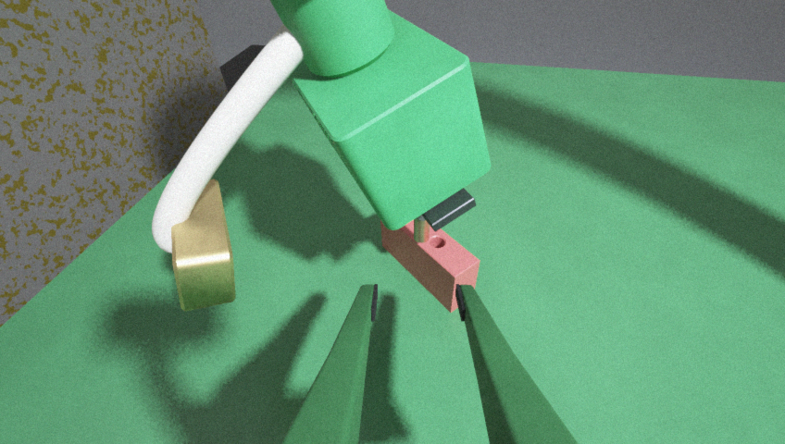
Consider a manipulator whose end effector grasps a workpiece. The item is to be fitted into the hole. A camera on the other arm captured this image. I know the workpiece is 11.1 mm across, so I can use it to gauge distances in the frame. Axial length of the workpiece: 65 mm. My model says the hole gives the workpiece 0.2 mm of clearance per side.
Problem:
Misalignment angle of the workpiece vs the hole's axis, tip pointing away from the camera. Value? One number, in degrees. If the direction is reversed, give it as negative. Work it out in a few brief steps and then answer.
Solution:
Tip at (421, 237)
10 mm back along its center line: (421, 227)
If it were straight, that would be at (421, 227)
The difference has a component of 0.0 px further from the camera
At about 1.0 px/mm, that's 0.0 / 1.0 = 0.0 mm
Its tail end leans asin(0.0 / 10) = 0° that way
Answer: 0
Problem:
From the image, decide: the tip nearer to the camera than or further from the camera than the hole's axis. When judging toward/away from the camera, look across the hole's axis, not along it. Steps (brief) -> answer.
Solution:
Tip at (421, 237), hole at (437, 241)
Gap along the axis ≈ 12.1 mm
Pushed straight in, it lands at (421, 248)
Its miss has a component of 8.1 px nearer to the camera
Scale that way ≈ 0.98 px/mm
Offset = 8.1 / 0.98 = 8.3 mm
Answer: nearer
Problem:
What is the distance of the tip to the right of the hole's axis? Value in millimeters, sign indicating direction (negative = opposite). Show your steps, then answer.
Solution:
Tip at (421, 237), hole at (437, 241)
Gap along the axis ≈ 12.1 mm
Pushed straight in, it lands at (421, 248)
Its miss has a component of 15.9 px to the left
Scale that way ≈ 1.35 px/mm
Offset = 15.9 / 1.35 = 11.8 mm
Answer: -11.8
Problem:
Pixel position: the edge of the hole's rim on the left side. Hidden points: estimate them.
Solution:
(429, 241)
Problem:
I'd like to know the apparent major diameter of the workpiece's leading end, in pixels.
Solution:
15
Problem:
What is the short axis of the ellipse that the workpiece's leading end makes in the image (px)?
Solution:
11
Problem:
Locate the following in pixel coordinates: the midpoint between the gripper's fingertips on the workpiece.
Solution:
(422, 205)
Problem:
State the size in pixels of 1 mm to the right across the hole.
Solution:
1.3
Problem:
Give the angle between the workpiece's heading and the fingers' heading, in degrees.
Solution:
20
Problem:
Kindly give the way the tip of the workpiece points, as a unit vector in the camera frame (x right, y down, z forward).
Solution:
[0.01, 0.74, 0.68]
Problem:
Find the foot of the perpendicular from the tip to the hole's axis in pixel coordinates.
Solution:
(438, 230)
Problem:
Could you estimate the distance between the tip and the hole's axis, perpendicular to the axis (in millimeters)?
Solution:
14.4
